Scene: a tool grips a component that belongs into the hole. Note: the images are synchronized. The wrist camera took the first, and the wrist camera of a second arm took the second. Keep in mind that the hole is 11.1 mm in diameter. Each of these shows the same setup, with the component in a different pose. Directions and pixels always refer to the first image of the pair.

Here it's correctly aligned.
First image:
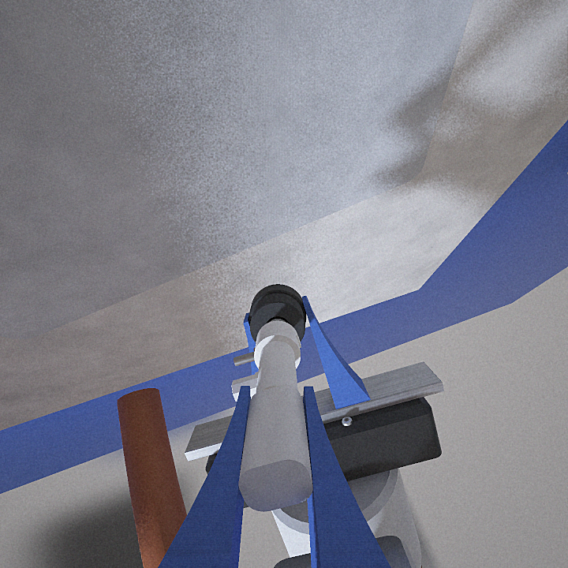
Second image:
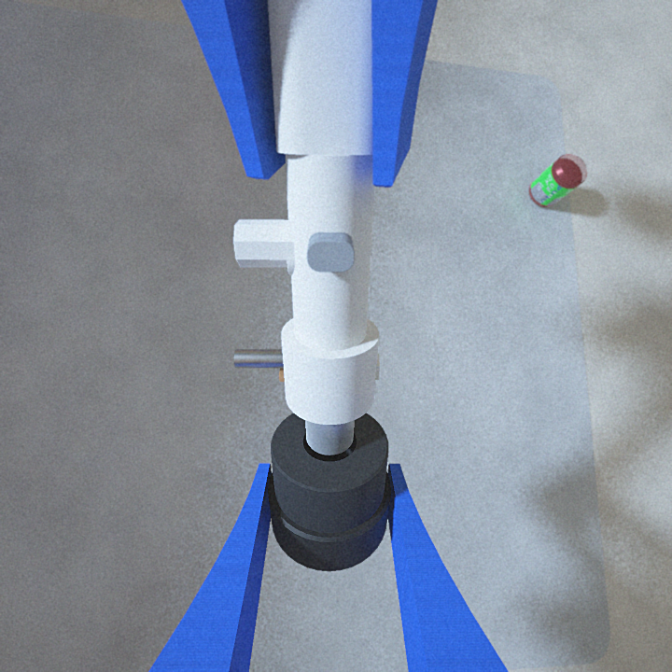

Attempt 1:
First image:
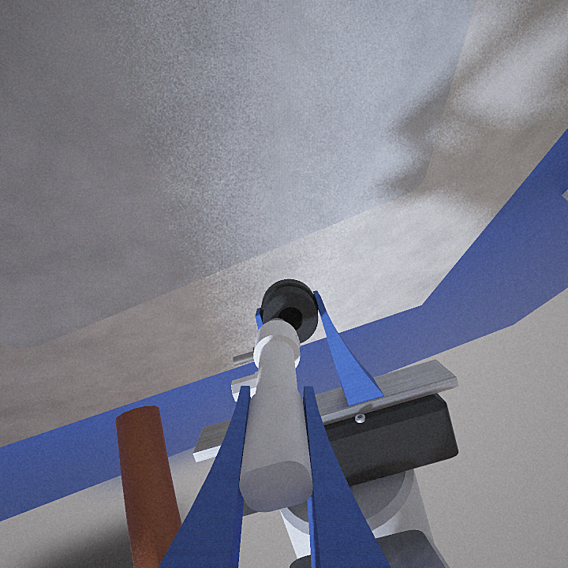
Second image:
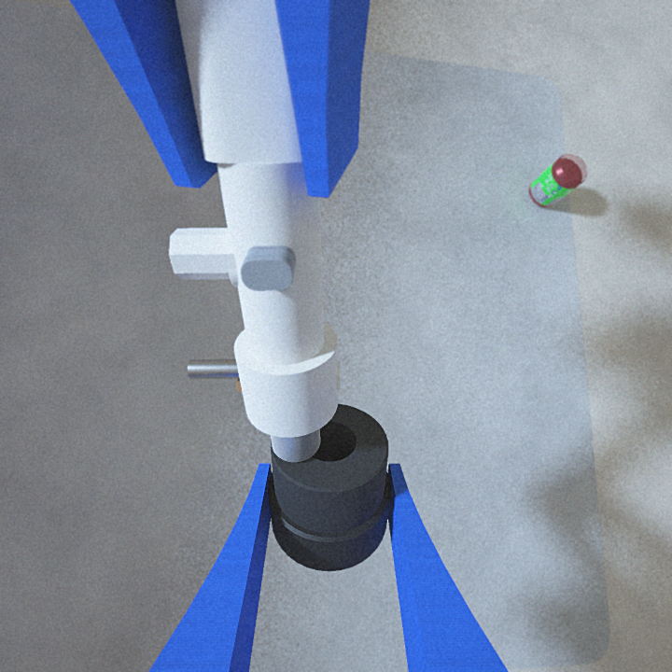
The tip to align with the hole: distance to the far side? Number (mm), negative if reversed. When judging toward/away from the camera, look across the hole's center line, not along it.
-3.3

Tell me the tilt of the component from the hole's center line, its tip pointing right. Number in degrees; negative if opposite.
-0.1
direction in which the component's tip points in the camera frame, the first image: [-0.02, -0.27, 0.96]
